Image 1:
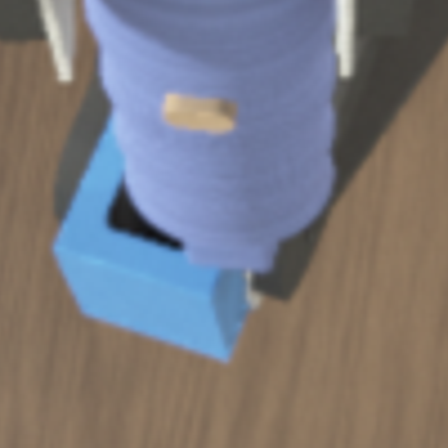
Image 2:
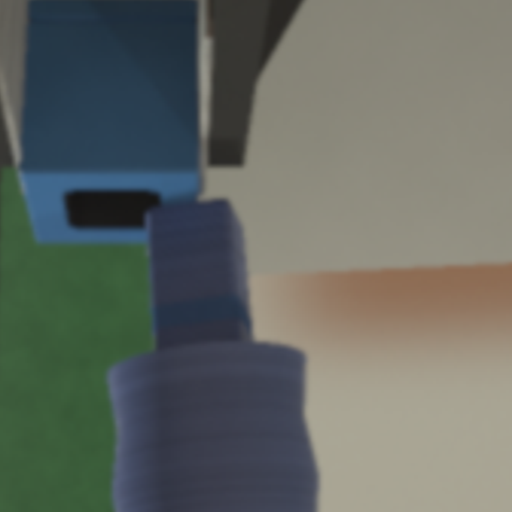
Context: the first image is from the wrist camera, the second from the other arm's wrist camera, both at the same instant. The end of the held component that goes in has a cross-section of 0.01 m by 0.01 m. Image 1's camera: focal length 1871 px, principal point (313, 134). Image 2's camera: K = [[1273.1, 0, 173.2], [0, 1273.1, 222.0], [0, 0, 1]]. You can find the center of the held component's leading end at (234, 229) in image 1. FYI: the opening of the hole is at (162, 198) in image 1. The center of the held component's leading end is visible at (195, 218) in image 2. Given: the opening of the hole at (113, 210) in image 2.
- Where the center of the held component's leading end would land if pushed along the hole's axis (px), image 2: (195, 214)
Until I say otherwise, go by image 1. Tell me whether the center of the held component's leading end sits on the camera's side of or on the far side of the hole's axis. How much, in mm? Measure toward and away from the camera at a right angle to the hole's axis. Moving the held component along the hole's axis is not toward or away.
6.6 mm to the camera's side
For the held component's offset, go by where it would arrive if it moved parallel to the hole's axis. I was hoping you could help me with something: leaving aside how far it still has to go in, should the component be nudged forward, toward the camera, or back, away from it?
back
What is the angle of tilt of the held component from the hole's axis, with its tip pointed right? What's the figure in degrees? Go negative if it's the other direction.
-3
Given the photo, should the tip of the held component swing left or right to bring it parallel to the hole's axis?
Right
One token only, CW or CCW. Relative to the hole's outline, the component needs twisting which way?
CW
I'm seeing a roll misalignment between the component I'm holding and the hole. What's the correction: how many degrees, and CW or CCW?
14° CW
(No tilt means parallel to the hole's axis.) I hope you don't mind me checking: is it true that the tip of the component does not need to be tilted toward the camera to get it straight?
No
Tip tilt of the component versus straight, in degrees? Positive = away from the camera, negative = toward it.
+2°
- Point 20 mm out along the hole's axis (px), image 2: (109, 373)
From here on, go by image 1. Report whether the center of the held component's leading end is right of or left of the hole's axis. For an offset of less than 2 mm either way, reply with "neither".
Right
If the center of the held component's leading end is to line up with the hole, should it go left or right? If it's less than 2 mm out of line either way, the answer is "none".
Left
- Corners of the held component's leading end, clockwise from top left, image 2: (146, 208), (227, 196), (242, 227), (166, 238)
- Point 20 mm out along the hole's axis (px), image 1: (139, 126)
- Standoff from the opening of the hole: 0.5 mm
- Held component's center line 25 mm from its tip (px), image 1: (226, 145)
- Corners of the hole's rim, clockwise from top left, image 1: (136, 143), (224, 171), (189, 255), (99, 226)
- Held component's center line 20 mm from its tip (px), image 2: (207, 381)
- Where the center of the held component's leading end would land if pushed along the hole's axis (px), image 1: (234, 231)
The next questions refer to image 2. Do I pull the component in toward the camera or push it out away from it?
Pull it in toward the camera, 1.0 mm.
